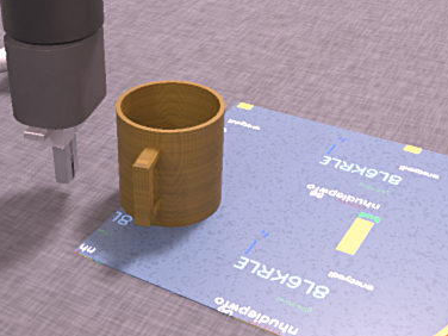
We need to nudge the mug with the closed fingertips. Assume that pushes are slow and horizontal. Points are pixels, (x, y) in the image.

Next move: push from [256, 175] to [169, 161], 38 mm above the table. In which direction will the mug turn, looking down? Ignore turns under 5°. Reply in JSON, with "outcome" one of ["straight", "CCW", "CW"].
{"outcome": "straight"}

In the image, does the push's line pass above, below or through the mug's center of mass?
Through it

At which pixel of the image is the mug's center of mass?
[168, 163]
